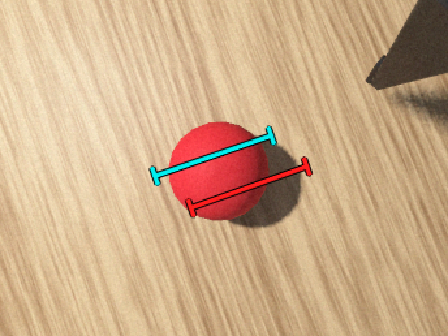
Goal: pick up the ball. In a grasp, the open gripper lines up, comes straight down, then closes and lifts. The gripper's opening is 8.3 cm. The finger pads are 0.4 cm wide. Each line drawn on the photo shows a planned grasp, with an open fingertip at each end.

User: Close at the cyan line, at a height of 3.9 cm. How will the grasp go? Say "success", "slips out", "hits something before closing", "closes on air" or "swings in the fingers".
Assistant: success
